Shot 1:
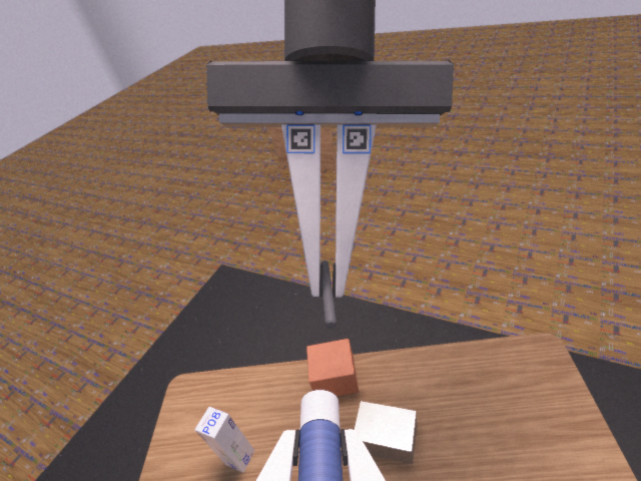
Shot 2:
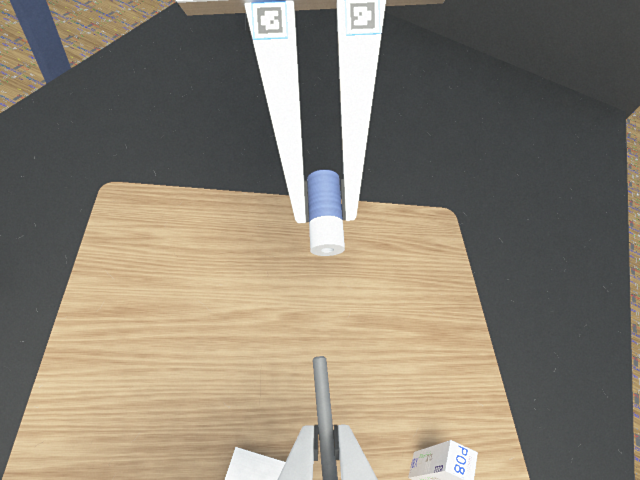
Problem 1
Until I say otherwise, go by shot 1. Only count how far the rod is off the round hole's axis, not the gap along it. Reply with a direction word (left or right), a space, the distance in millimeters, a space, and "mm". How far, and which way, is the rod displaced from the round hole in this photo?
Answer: right 6.8 mm
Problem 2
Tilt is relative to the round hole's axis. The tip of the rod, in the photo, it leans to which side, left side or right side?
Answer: right
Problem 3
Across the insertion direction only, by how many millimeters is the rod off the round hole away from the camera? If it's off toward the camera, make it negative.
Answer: -1.3 mm
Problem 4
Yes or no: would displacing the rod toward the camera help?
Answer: No
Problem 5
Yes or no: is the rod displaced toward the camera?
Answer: Yes
